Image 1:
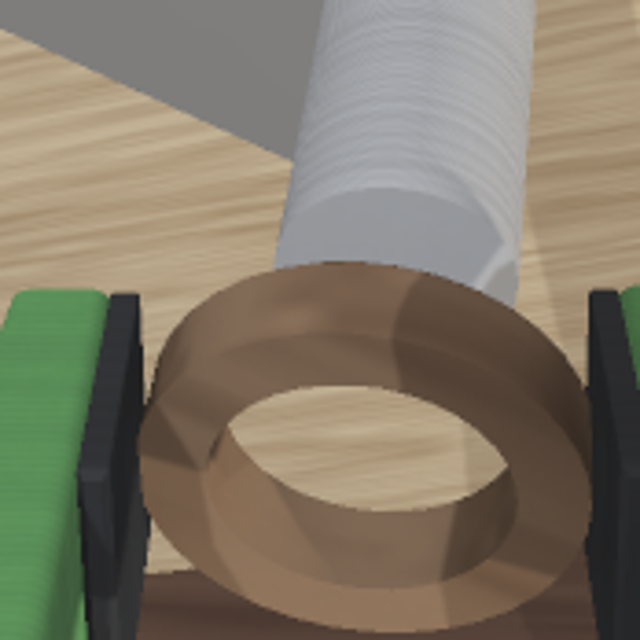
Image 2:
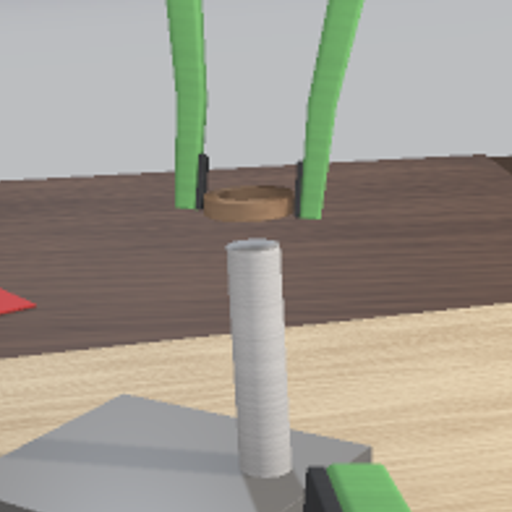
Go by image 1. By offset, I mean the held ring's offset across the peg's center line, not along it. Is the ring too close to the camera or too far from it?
Too far
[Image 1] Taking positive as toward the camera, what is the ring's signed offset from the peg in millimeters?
-0.8 mm
